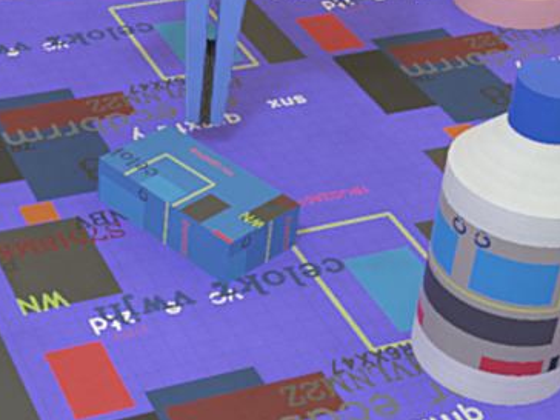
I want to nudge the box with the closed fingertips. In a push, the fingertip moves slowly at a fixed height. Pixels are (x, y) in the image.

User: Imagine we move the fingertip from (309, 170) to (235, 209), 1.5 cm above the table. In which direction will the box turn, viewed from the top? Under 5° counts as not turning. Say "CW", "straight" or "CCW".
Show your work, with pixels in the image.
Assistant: In the image, it goes mostly left.
The center of mass is at (196, 201). Projected to the push's height, it's at (196, 194).
The push's line passes below the center of mass.
Pushing left, below the center of mass, turns it clockwise.
Answer: CW
